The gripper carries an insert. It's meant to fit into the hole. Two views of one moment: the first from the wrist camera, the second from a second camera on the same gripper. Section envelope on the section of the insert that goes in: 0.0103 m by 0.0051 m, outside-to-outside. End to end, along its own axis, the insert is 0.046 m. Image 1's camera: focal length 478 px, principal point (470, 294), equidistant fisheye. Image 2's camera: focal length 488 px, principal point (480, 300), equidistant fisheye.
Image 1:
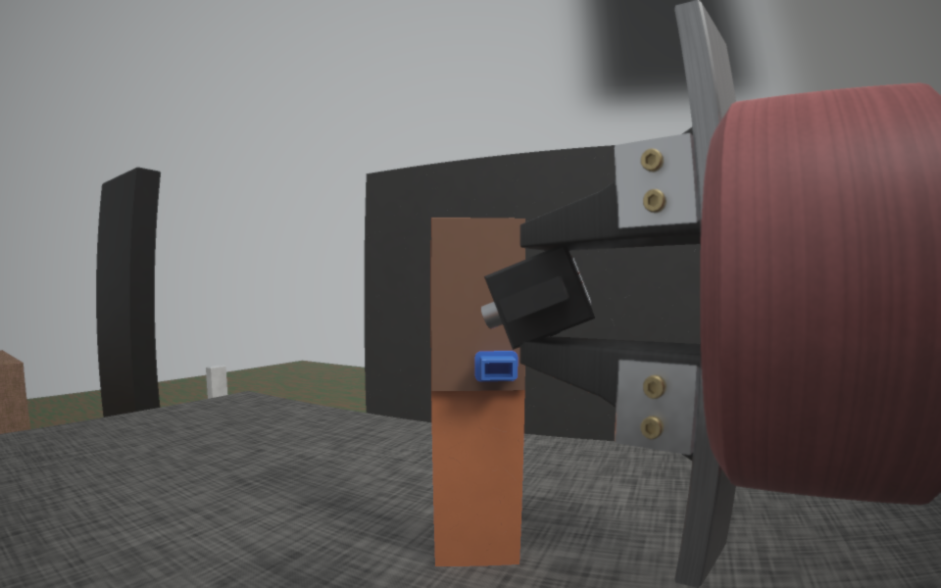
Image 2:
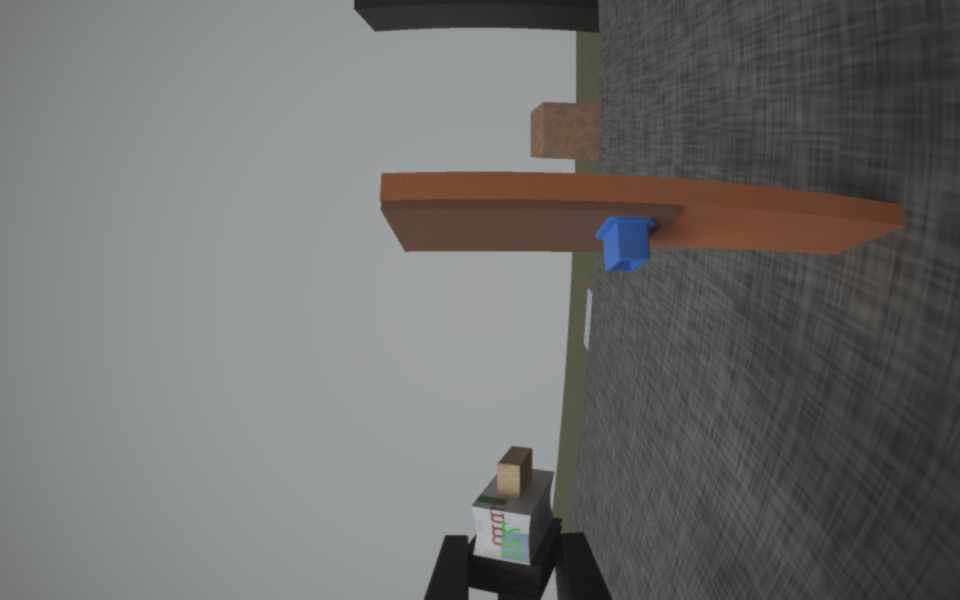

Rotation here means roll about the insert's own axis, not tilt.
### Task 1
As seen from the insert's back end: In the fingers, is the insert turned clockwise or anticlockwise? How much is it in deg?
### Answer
anticlockwise, 21 deg
